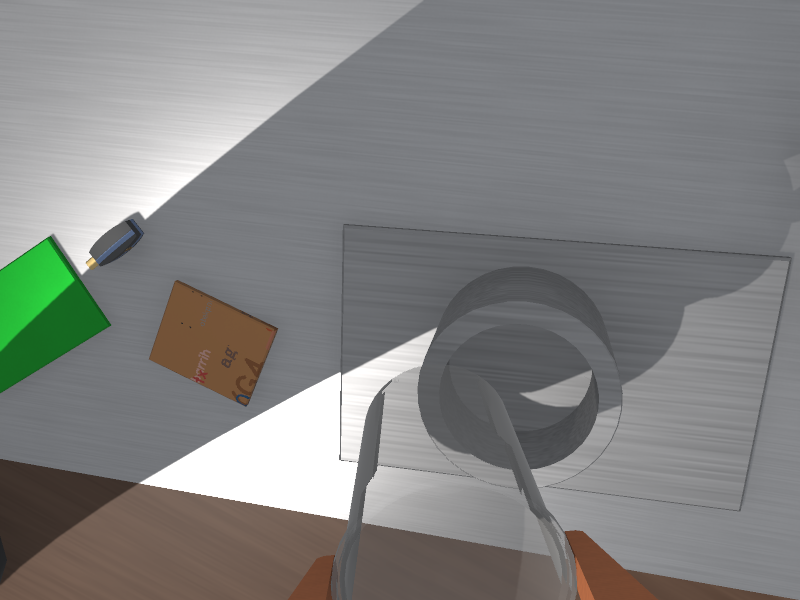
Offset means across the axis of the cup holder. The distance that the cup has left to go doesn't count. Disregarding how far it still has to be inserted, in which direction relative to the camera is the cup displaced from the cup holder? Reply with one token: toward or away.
away

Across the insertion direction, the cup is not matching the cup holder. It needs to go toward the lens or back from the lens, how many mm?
Toward the lens, 7.9 mm.

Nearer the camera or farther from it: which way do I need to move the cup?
Nearer the camera.

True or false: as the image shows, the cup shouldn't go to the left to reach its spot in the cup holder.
True

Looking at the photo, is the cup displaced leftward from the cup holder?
Yes

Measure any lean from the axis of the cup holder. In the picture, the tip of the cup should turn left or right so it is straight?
right

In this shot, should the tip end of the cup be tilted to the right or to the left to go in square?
It should be tilted to the right.

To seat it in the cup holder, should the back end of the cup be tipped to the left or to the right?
left

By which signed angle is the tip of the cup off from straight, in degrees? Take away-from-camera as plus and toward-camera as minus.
+2°

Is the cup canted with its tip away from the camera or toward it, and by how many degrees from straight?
Tip away from the camera, 2°
